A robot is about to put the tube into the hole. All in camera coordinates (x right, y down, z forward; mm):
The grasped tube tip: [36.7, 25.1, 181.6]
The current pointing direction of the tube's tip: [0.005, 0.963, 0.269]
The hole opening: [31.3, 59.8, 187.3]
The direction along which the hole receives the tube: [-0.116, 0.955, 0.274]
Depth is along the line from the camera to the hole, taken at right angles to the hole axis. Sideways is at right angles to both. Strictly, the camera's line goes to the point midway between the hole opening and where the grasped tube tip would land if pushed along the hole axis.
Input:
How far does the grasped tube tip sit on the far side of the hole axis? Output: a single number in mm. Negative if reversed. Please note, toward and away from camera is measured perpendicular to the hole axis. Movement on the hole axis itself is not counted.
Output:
4.3

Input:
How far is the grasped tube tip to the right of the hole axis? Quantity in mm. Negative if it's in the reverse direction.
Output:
0.2

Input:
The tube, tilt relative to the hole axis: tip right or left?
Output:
Right
